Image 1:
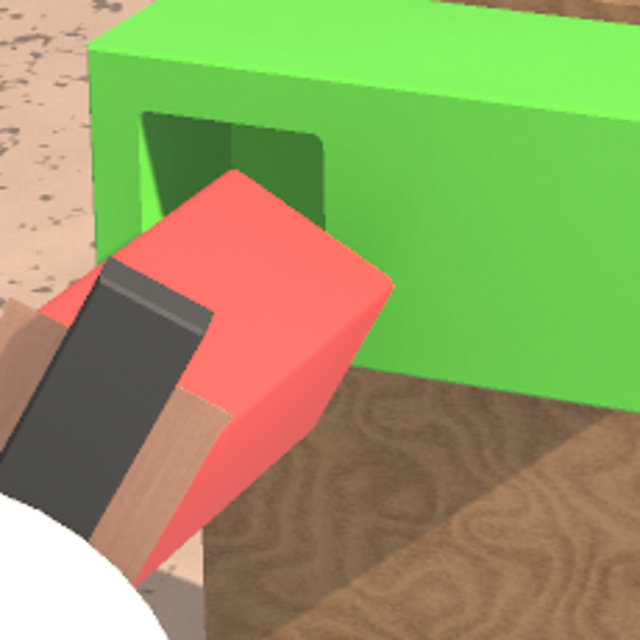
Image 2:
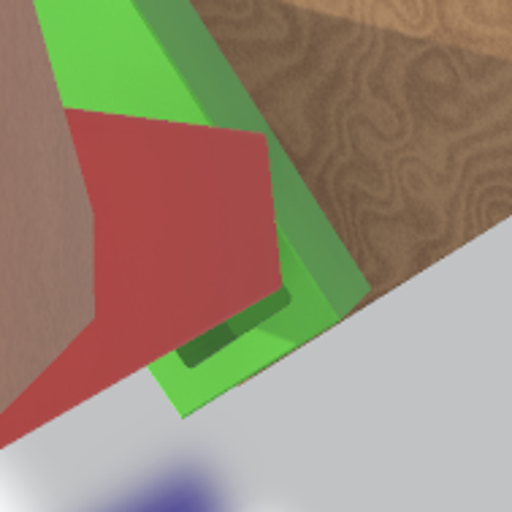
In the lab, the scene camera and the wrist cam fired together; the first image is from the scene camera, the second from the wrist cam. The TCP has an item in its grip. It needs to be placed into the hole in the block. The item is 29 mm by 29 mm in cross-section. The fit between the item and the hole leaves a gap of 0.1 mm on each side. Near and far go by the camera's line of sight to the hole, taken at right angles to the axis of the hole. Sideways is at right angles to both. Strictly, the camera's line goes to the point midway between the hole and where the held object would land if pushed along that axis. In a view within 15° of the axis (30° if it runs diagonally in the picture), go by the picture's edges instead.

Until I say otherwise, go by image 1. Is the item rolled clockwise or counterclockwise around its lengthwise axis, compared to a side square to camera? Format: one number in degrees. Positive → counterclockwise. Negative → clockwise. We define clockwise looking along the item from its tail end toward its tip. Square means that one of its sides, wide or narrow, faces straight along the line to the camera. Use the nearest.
19

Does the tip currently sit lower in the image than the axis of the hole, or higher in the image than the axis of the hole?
Lower

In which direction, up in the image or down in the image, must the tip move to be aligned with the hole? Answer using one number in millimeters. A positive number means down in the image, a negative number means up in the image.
-13

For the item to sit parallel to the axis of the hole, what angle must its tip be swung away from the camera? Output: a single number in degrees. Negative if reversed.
0

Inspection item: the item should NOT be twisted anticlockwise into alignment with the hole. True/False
False

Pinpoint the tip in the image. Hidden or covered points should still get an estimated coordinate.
[274, 297]

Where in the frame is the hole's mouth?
[232, 219]

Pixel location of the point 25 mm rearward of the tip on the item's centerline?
[195, 361]

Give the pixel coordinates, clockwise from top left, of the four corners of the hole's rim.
[137, 109], [323, 135], [327, 328], [144, 299]

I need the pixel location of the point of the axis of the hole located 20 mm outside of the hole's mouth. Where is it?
[168, 266]

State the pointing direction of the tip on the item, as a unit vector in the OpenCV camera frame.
[0.43, -0.29, 0.86]

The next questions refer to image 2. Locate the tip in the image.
[206, 219]

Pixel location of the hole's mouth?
[200, 278]

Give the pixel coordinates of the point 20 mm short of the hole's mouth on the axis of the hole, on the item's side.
[155, 295]

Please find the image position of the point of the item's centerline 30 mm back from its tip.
[129, 234]

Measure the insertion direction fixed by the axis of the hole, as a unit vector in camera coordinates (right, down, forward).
[0.28, -0.30, 0.91]

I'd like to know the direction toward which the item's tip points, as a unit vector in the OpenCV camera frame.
[0.28, -0.30, 0.91]

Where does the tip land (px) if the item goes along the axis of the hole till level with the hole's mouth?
[213, 218]

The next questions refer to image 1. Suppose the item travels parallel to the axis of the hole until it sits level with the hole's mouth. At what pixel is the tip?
[284, 289]
